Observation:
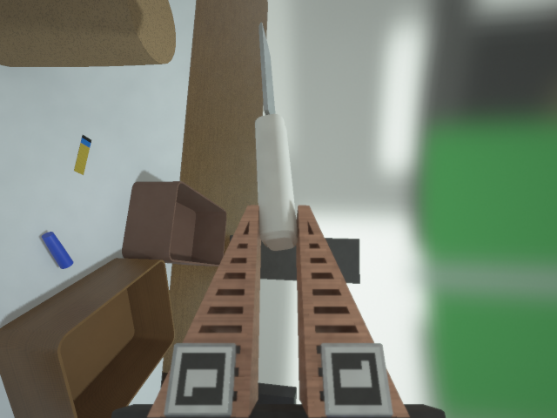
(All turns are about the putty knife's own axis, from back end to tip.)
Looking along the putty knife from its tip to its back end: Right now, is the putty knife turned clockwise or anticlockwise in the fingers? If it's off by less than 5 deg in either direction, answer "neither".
clockwise
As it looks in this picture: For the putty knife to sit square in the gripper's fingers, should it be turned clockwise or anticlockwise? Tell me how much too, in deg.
clockwise, 12 deg
